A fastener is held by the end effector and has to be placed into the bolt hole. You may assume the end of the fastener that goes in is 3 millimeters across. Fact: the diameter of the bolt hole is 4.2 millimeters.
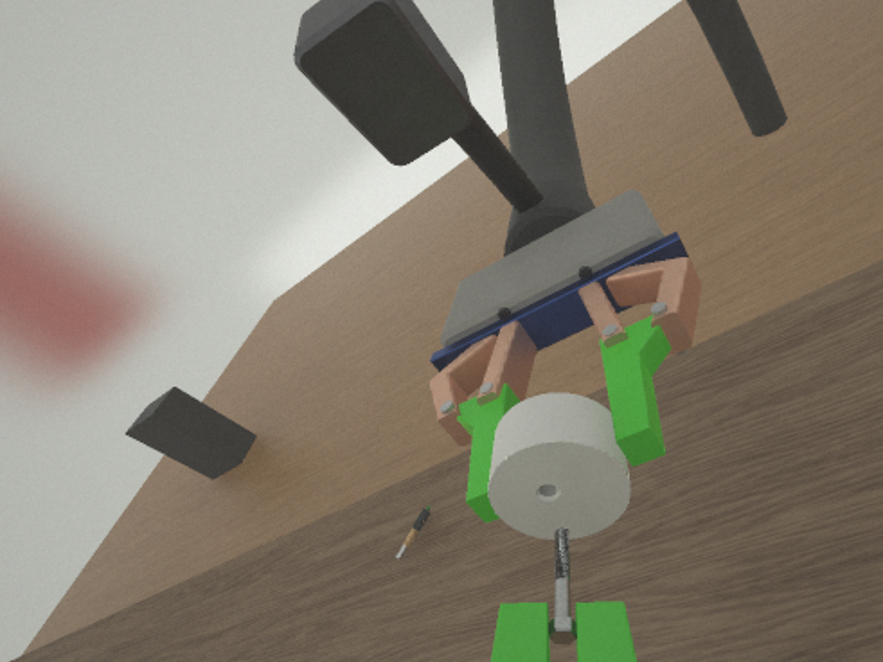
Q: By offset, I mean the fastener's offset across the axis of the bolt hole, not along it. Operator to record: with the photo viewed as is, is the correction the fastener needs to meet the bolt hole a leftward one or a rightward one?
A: Leftward
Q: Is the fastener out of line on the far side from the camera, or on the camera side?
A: On the camera side, 1.8 mm.
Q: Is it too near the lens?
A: Yes
